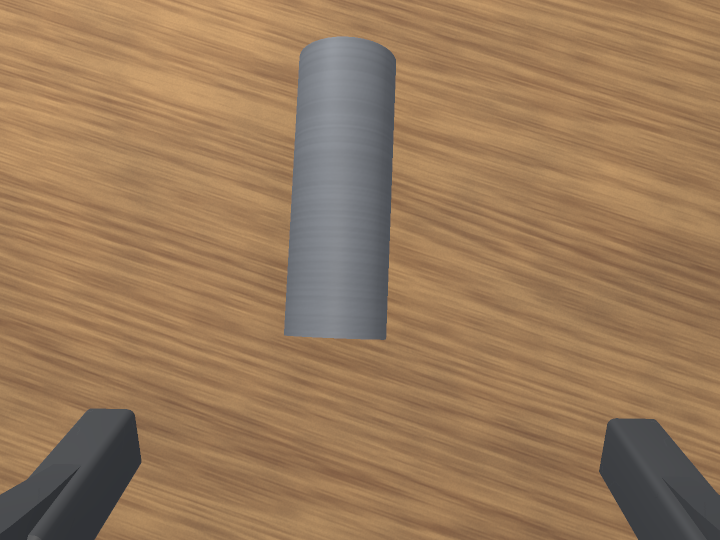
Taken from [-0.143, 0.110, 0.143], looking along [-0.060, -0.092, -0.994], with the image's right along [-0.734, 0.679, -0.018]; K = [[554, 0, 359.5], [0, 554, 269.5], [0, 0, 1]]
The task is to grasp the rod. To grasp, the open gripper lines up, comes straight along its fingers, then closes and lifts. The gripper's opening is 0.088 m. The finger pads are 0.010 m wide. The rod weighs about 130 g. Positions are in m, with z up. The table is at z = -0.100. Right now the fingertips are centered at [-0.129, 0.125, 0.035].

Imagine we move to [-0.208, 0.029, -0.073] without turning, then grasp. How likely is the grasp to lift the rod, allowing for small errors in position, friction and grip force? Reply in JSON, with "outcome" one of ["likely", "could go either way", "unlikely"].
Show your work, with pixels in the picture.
Open fingertips: [244, 72] and [460, 74]
Their height above the table: 0.027 m
Way in: clear.
The fingers overlap it by 0.017 m from their tips.
Width at the pads: 0.038 m
Once gripped, the pads press on it about 15° from head-on.
Weight: about 130 g
Center of mass: [341, 195]
The pads can hold that.
Answer: {"outcome": "likely"}

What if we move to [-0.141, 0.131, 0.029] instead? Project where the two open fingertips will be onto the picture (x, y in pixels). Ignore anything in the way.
[216, 406] and [653, 414]

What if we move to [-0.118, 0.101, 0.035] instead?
[17, 378] and [471, 386]
